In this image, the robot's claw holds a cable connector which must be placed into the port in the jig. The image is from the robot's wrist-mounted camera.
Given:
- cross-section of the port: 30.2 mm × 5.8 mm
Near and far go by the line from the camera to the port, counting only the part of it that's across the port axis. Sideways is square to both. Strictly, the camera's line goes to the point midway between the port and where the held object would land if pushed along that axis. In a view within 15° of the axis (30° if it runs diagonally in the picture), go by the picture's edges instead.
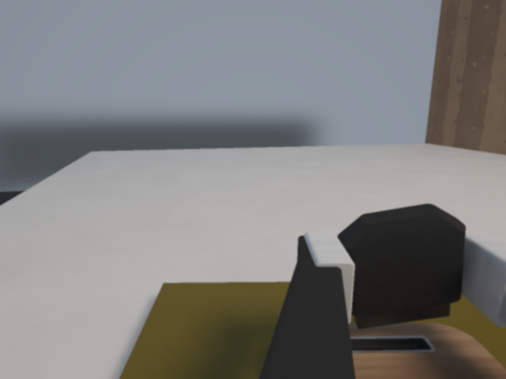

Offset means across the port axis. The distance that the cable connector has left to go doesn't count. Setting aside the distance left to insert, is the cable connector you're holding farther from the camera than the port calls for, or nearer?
Farther

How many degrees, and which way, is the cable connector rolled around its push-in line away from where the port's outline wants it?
2° clockwise.

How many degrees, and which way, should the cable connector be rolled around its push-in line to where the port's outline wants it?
2° counterclockwise.

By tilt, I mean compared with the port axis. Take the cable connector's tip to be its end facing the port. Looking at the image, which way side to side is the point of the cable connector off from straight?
Right

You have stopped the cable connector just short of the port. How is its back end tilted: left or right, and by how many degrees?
Left, 5°

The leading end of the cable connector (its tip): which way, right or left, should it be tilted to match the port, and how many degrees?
Left, 5°

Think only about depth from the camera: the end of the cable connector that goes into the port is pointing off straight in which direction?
Away from the camera

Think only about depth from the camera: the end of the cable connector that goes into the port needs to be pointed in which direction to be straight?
Toward the camera

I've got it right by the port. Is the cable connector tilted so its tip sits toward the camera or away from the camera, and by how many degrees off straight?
Tip away from the camera, 14°

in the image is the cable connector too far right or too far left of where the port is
too far right

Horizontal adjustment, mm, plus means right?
-4.8 mm

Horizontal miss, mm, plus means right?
4.8 mm
